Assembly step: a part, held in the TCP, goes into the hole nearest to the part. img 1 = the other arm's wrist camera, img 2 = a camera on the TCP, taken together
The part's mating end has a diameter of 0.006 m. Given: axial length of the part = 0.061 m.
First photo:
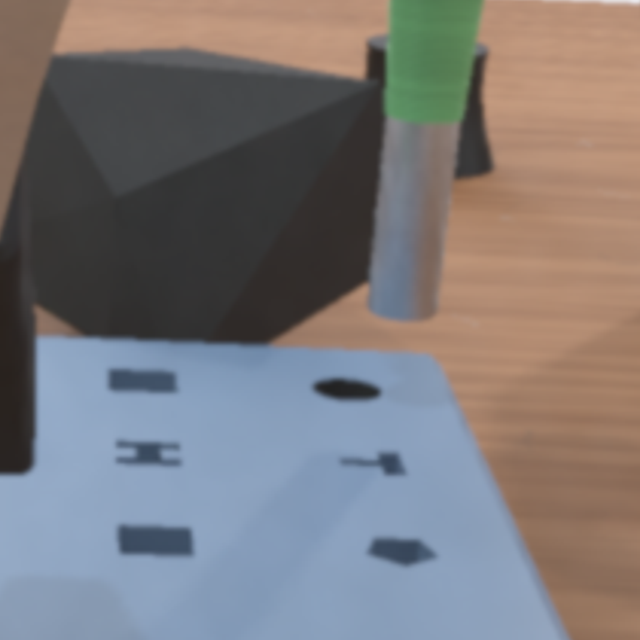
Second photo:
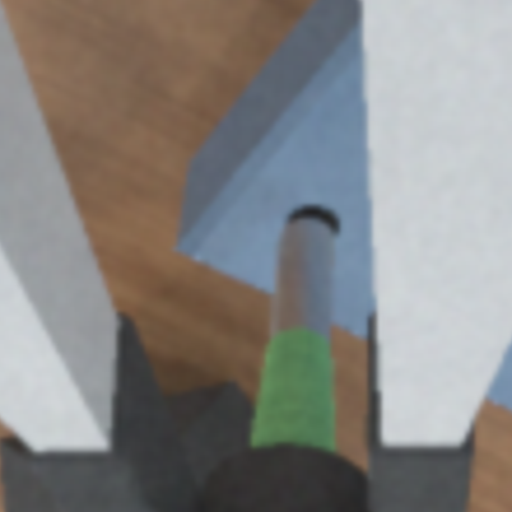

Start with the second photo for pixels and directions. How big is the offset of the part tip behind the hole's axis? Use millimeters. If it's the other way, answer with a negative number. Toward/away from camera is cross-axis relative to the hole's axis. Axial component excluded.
-6
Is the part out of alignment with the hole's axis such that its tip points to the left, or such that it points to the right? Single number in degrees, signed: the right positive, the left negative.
0
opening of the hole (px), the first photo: (346, 389)
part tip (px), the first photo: (401, 311)
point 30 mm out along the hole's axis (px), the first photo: (381, 49)
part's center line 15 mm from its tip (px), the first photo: (421, 136)
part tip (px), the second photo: (306, 238)
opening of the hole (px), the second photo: (312, 225)
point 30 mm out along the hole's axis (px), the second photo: (300, 423)
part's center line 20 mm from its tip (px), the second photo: (297, 374)
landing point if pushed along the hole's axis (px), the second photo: (310, 186)
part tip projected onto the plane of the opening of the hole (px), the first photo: (391, 409)
